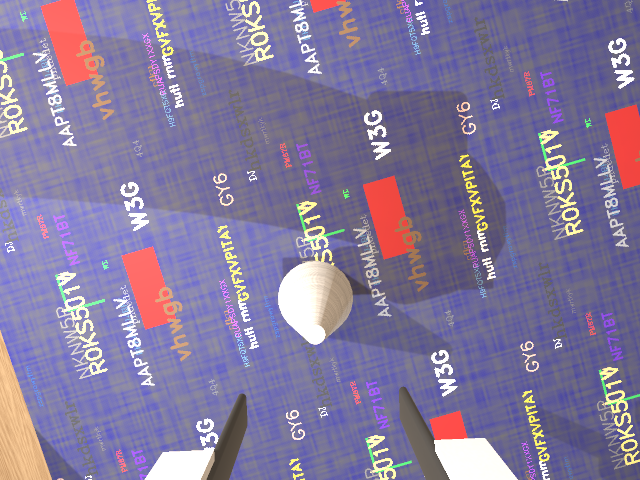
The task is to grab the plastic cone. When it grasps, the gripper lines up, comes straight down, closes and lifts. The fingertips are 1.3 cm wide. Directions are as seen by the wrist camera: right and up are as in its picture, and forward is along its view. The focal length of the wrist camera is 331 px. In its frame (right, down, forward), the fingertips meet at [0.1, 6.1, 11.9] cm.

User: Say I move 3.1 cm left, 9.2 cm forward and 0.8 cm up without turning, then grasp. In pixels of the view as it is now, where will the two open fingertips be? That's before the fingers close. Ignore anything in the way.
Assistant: [229, 324] and [315, 320]

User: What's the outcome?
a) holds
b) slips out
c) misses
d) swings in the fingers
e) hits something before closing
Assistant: e
